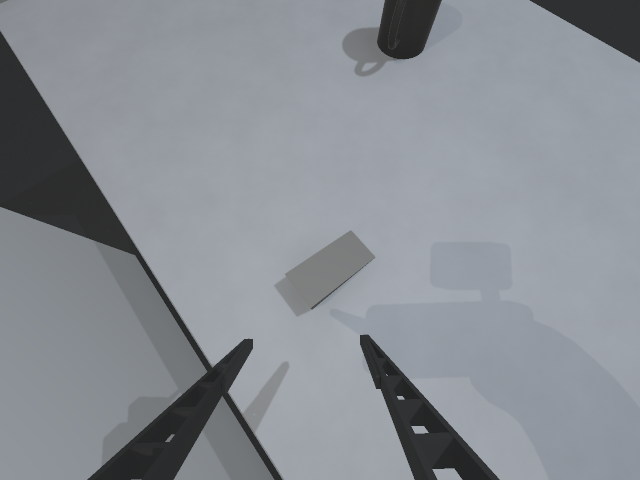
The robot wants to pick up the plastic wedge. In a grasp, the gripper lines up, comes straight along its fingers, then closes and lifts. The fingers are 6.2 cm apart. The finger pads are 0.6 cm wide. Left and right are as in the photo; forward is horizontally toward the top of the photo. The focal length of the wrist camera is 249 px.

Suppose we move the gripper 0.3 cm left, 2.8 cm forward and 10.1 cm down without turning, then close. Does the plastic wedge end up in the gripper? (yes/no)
no
